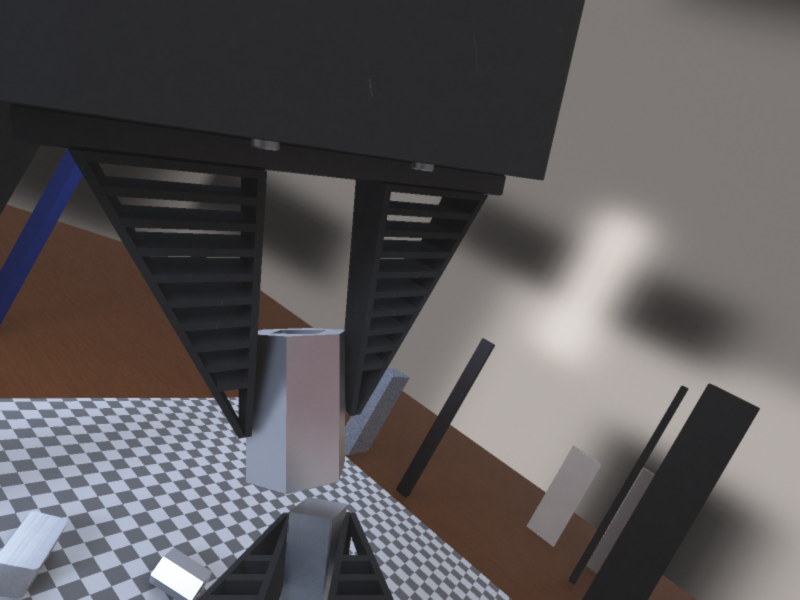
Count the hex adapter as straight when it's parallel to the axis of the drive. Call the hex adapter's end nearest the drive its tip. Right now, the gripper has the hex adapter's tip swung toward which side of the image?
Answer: Right
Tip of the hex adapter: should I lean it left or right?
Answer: Left.
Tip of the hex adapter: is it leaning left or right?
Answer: Right.
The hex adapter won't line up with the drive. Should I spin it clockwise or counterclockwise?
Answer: Spin it 13° clockwise.
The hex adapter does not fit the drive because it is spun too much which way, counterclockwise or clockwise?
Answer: counterclockwise
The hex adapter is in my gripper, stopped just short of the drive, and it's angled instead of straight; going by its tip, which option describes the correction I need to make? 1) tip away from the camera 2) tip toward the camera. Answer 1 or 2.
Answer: 2
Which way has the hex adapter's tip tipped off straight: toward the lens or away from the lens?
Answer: Away from the lens, by 6°.
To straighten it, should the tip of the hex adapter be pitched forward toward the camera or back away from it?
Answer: The tip should be pitched forward toward the camera.
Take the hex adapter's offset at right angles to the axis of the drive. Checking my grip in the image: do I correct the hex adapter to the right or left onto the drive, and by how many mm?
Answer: Right, 7.0 mm
